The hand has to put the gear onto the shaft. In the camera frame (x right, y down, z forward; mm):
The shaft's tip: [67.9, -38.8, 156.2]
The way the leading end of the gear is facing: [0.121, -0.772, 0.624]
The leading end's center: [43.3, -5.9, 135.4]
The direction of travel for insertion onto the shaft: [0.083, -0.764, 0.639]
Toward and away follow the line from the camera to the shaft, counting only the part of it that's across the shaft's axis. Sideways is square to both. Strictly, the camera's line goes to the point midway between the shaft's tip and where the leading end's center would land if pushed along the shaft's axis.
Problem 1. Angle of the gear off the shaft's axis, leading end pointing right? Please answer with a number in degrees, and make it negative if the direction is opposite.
2
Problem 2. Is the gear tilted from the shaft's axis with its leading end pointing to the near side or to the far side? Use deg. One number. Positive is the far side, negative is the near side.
0
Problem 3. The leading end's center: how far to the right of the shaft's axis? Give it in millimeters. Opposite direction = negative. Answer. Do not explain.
-21.5
